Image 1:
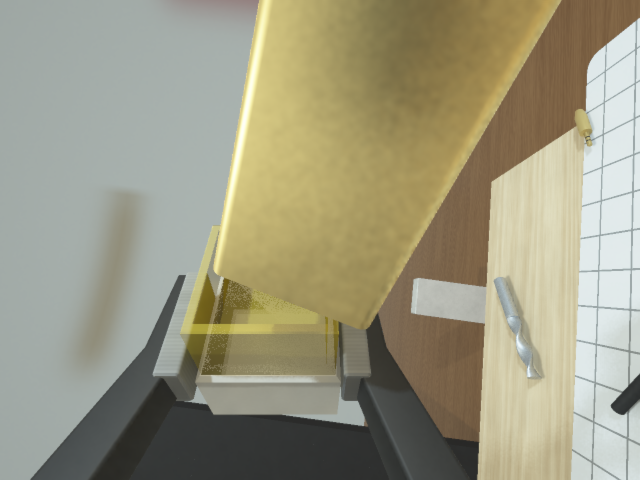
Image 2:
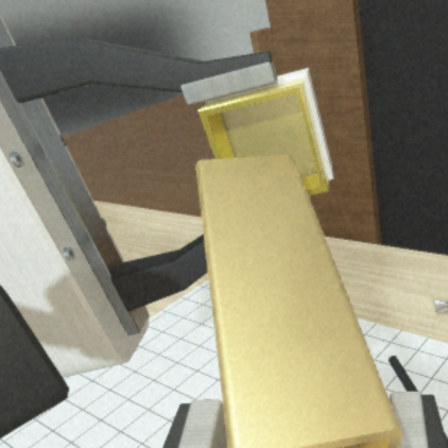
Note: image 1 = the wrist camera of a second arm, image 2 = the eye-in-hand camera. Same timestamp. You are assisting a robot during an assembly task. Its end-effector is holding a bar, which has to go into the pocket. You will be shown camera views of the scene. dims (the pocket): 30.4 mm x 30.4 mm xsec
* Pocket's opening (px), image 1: (266,271)
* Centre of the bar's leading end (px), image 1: (308,254)
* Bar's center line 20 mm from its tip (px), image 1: (339,169)
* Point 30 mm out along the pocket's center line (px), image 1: (251,172)
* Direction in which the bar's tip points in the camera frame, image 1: [-0.29, 0.78, 0.56]
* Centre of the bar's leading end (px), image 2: (249,201)
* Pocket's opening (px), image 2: (266,152)
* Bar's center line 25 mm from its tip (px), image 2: (260,245)
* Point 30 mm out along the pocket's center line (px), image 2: (256,173)
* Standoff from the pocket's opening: 14.7 mm
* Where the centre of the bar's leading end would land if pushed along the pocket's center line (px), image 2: (254,189)
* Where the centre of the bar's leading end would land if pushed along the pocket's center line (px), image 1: (309,296)
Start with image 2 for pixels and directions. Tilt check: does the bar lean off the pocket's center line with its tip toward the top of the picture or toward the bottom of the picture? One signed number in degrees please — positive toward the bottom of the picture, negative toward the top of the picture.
-14
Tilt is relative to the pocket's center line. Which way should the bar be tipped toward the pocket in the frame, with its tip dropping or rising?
dropping
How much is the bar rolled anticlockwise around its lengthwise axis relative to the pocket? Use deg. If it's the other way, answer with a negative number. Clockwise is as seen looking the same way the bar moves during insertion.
-14
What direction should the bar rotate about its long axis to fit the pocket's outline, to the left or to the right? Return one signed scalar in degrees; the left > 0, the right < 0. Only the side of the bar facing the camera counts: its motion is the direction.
14
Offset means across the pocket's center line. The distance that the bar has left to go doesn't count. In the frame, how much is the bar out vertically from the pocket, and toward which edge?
12.3 mm, toward the bottom edge
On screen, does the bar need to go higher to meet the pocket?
Yes
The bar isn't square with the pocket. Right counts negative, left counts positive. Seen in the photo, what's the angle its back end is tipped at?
-12°
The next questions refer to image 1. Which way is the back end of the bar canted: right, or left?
It's canted right.
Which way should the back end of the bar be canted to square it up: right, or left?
It should be canted left.
